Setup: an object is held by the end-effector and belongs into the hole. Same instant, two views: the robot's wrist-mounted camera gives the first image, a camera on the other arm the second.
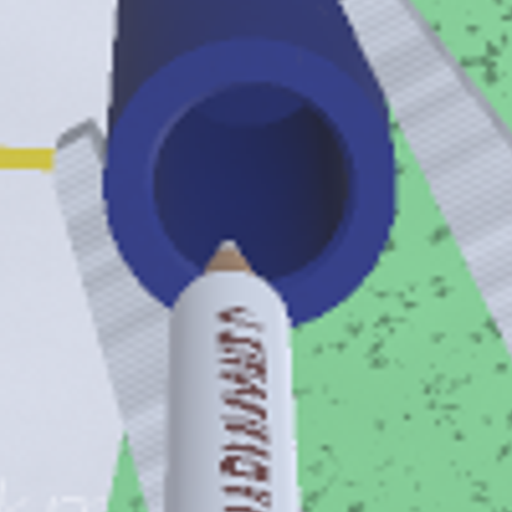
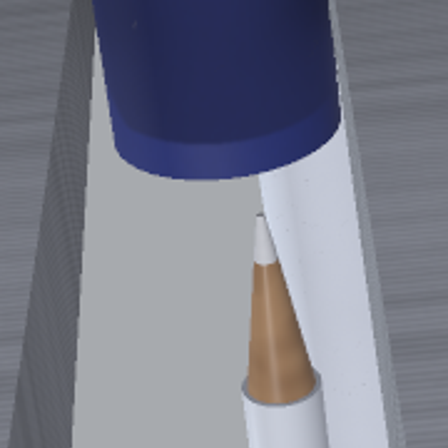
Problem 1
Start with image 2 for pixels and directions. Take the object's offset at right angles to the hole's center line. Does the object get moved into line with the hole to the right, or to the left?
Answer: left
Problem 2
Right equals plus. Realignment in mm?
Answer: -2.1 mm
